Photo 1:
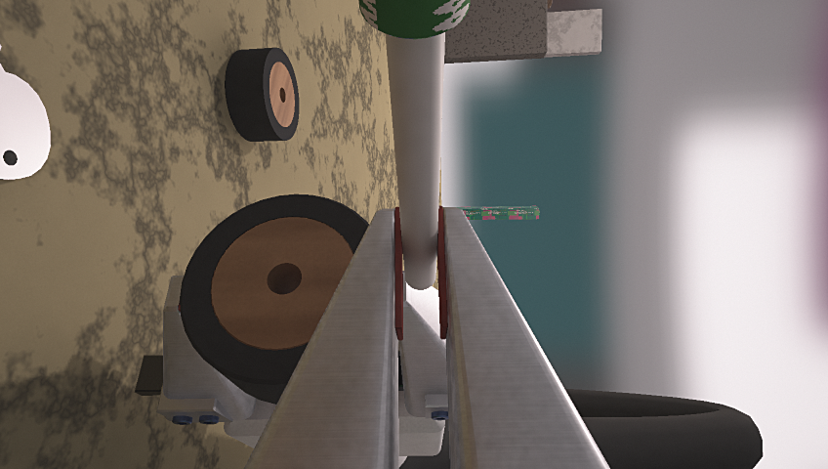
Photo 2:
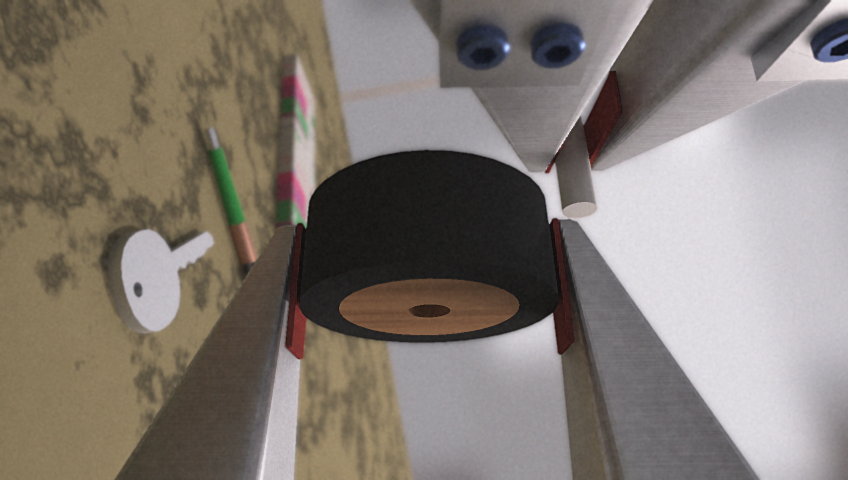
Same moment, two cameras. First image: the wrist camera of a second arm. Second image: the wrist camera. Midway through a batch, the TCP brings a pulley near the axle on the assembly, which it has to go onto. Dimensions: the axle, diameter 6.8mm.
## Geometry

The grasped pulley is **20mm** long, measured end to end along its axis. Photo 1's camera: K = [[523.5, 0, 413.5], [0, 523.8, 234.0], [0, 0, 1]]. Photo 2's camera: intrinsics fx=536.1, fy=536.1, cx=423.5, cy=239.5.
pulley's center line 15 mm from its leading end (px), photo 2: (428, 287)
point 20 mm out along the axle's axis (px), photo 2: (595, 309)
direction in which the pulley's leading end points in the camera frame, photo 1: [-0.02, -0.50, -0.87]
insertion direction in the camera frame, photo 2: [-0.02, -0.90, 0.43]
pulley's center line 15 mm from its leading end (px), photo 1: (298, 304)
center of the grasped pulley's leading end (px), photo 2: (427, 214)
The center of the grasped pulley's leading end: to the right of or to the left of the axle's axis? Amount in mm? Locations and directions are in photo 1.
left, 28.3 mm
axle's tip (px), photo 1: (420, 275)
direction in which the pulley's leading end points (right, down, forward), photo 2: [-0.02, -0.90, 0.43]
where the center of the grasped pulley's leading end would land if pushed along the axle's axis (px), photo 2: (427, 214)
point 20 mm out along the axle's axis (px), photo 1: (421, 310)
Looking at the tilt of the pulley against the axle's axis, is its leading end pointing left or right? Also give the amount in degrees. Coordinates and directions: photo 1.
0°
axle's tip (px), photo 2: (579, 210)
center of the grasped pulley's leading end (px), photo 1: (284, 278)
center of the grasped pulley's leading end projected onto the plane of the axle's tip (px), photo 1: (284, 278)
